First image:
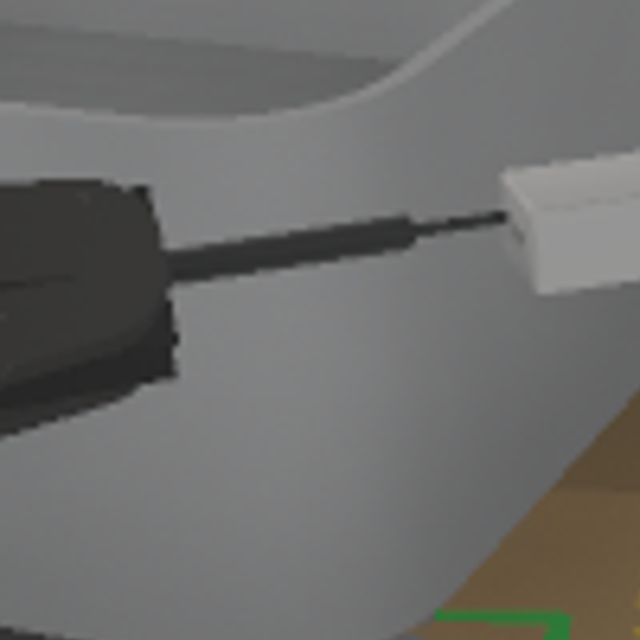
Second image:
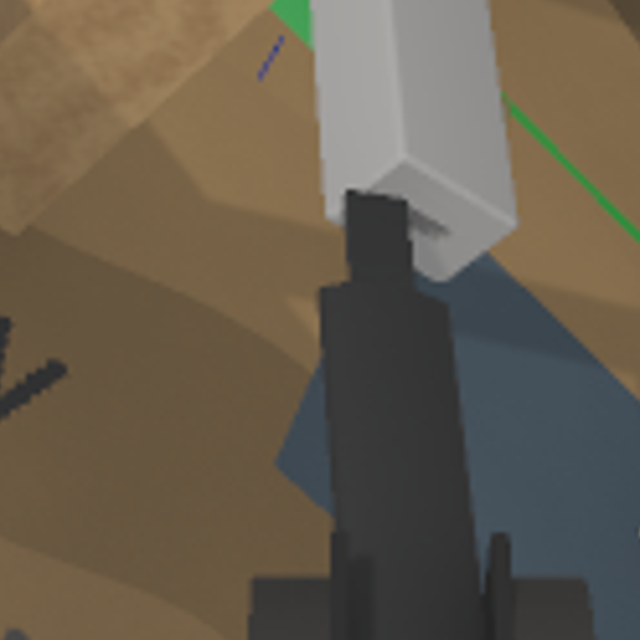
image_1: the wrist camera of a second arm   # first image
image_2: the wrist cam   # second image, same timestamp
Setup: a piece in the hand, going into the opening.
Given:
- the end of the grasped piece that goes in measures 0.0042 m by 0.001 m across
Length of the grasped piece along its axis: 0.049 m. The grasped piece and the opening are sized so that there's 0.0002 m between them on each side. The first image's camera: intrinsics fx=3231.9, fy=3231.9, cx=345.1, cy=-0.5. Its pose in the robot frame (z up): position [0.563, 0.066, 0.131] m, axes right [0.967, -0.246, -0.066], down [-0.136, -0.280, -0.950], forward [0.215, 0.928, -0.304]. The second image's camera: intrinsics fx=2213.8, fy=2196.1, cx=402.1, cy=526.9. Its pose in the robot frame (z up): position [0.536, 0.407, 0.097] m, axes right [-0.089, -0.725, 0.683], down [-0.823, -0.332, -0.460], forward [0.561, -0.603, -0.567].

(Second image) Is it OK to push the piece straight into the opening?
No. Roll the piece 25° clockwise, as seen from its tail end. Move the piece 0.31 cm right and 0.31 cm away from the camera. Then slide it straight in.

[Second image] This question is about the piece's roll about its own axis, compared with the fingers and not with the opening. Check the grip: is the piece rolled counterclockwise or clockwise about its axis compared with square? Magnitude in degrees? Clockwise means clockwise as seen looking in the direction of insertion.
Hard to tell from this view: probably between 32° clockwise and 4° clockwise. A closer look or another angle would help.
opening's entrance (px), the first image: (517, 233)
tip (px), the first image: (502, 217)
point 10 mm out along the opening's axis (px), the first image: (408, 249)
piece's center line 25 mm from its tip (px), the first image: (231, 258)
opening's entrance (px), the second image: (422, 224)
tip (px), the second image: (374, 198)
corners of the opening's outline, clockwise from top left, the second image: (390, 215), (405, 203), (454, 233), (440, 244)
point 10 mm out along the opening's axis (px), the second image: (434, 336)
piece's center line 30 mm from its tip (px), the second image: (409, 569)
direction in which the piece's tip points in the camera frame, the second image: [-0.08, -0.82, 0.57]
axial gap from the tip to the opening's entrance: 0.02 cm
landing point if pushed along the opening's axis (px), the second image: (374, 197)
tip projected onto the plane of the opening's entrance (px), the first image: (504, 217)

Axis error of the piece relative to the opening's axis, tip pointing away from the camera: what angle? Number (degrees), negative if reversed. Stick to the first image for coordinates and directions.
0
